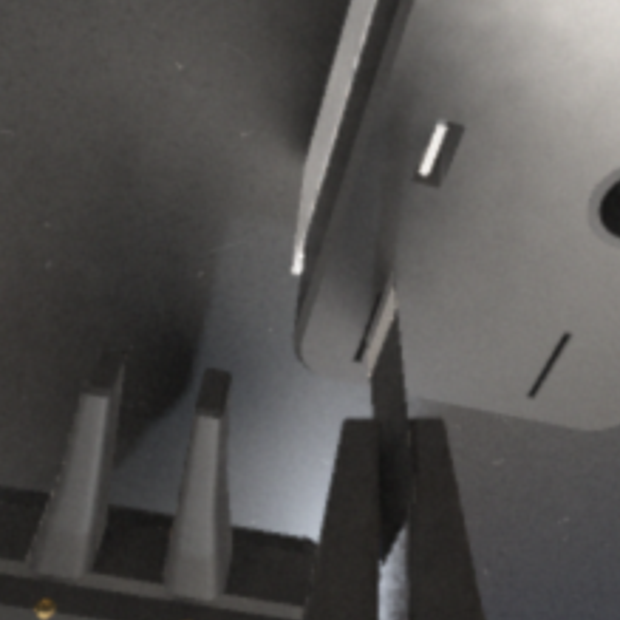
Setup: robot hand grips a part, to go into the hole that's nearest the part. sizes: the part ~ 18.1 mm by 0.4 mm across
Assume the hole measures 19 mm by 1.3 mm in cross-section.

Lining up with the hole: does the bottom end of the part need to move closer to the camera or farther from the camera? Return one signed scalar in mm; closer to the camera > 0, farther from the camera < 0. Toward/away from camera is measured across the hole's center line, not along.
-6.3
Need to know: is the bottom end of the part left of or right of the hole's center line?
Right
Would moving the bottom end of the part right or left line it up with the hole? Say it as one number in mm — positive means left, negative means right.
+1.8
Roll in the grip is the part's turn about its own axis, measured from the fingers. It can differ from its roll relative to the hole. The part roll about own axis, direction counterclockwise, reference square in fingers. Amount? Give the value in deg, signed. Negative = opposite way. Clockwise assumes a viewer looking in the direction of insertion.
-15.6
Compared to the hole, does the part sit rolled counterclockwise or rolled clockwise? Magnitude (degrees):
Counterclockwise, 1.0°
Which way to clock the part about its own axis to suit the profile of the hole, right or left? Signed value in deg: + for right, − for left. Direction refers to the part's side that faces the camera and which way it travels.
+1.0
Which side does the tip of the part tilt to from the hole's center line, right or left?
Left
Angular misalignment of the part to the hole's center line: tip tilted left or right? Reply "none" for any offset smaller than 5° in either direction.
none
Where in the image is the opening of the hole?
(369, 328)
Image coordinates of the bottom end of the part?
(380, 305)
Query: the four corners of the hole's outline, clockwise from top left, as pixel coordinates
(380, 292), (387, 294), (360, 362), (353, 361)
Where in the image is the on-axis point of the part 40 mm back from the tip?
(394, 485)
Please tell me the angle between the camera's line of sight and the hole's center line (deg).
44.4°
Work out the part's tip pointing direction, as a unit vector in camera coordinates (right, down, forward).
[-0.07, -0.68, 0.73]
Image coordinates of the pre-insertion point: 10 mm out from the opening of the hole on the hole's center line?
(368, 367)
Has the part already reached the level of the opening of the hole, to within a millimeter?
Yes
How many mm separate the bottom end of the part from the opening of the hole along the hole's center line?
0.2 mm
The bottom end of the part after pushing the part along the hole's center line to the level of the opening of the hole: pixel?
(380, 304)
